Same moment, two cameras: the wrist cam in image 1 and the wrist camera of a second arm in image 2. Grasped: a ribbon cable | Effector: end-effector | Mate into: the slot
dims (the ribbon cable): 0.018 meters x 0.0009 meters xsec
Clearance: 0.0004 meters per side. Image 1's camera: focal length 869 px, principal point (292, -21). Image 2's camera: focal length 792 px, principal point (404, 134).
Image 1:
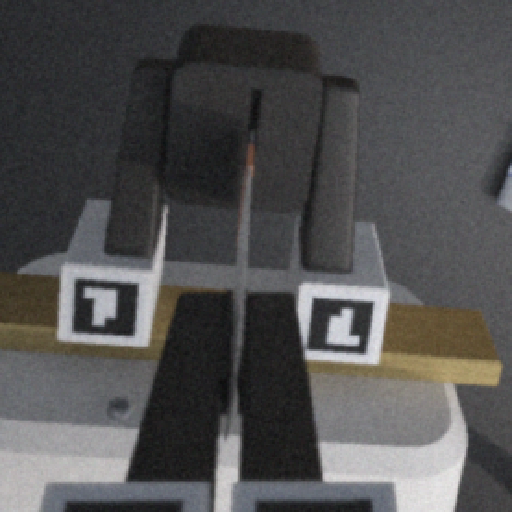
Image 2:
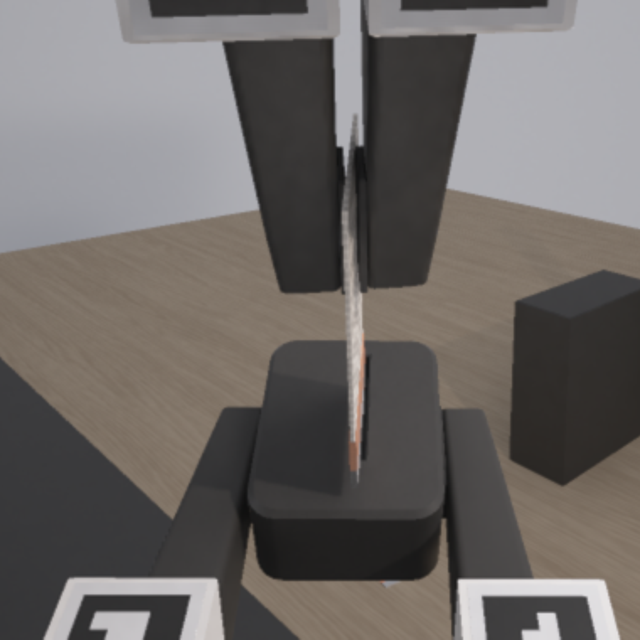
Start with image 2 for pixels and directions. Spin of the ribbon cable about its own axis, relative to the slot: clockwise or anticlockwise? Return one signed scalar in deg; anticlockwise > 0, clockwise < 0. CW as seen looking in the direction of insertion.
-1

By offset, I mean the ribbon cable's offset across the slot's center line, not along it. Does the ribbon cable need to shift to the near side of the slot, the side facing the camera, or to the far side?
far

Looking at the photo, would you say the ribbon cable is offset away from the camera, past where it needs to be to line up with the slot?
No

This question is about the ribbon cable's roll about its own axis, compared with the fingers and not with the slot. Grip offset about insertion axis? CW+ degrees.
+7°

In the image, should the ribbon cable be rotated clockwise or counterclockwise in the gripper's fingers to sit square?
counterclockwise

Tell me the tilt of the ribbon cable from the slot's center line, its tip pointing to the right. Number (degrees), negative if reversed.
0

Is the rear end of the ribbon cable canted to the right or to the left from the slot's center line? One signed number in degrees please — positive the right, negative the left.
0

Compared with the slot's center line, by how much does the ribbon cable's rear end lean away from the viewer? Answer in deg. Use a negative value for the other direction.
-1

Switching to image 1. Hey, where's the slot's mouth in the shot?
(251, 134)

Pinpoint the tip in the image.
(246, 172)

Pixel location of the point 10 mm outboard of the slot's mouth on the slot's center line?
(250, 167)

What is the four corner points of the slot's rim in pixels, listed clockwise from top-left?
(252, 89), (262, 90), (251, 177), (242, 176)

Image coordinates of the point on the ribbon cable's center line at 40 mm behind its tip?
(235, 350)

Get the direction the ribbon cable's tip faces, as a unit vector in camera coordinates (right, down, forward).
[-0.01, -0.42, 0.91]

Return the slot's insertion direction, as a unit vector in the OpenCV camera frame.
[-0.01, -0.40, 0.92]

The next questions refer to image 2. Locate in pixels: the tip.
(358, 429)

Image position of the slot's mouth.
(361, 403)

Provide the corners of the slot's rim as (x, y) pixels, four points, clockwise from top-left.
(358, 355), (369, 355), (365, 458), (352, 458)

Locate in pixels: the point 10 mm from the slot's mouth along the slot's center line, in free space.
(361, 357)

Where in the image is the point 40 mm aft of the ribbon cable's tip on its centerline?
(352, 209)

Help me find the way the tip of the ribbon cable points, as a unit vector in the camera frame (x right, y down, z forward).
[-0.01, 0.83, 0.56]

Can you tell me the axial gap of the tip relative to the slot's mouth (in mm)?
3 mm

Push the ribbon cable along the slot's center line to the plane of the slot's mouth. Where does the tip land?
(358, 441)

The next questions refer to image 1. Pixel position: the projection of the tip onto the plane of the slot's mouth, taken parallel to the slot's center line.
(247, 164)

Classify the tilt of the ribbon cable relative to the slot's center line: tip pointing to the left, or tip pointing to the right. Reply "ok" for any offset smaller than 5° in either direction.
ok
